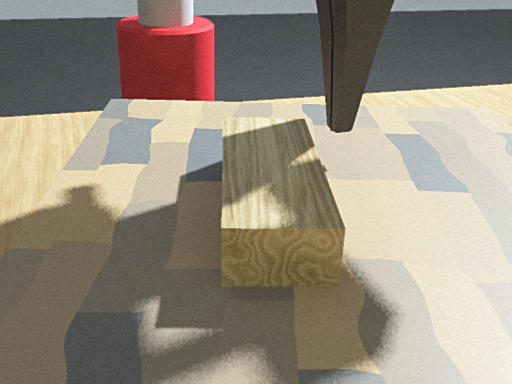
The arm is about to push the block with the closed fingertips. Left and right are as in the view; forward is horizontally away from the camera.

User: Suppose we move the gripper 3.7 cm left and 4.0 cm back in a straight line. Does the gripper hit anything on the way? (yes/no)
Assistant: yes
